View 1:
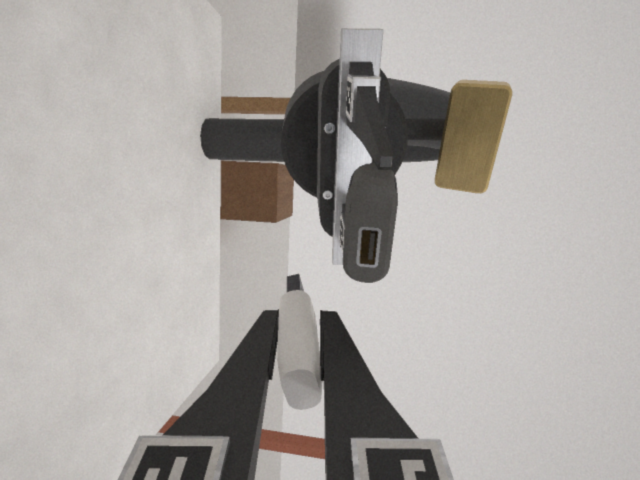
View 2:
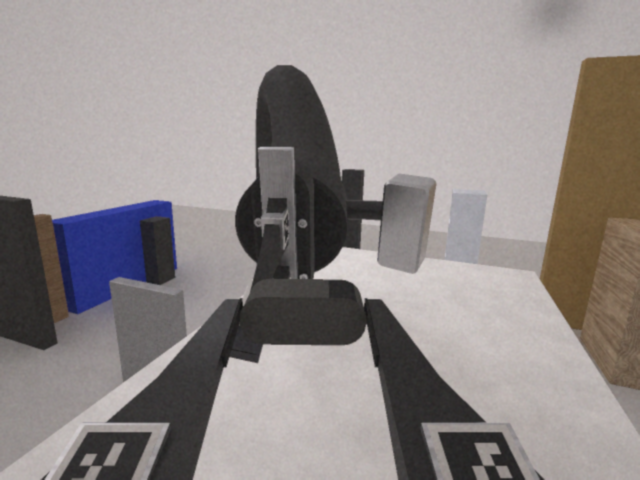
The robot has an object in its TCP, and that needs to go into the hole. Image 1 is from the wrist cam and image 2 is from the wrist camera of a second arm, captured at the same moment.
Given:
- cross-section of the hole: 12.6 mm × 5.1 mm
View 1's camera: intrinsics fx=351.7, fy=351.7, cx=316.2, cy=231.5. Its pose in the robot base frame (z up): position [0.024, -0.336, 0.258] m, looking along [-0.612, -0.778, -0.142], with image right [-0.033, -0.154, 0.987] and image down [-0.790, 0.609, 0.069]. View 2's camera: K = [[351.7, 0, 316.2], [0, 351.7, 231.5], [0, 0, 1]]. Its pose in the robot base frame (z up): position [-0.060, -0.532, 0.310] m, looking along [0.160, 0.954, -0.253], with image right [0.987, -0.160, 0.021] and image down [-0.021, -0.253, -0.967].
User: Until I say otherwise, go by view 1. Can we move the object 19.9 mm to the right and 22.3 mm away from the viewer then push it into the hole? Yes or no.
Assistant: No. That move goes the wrong way. Tilt the object's back end 13° to the left and 5° away from the viewer, pivoting on its tip. Turn it 13° clockwise, as seen from its back end. Move the object 19.9 mm to the right and 22.3 mm toward the viewer. Then push it straight in.
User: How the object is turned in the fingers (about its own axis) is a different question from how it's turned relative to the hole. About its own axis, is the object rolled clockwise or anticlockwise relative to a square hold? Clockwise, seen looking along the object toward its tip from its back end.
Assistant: Anticlockwise
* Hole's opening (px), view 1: (368, 247)
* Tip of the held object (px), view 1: (297, 288)
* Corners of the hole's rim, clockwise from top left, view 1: (361, 229), (378, 230), (374, 265), (359, 263)
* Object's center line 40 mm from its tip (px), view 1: (300, 380)
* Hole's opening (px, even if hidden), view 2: (293, 297)
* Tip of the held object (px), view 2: (242, 356)
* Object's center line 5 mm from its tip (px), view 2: (246, 345)
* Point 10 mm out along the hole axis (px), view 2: (296, 285)
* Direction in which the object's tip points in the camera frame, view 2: [-0.07, 0.47, -0.88]
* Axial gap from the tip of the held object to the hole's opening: 0.6 mm
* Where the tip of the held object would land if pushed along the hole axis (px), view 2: (242, 357)
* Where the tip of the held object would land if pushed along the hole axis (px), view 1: (297, 287)
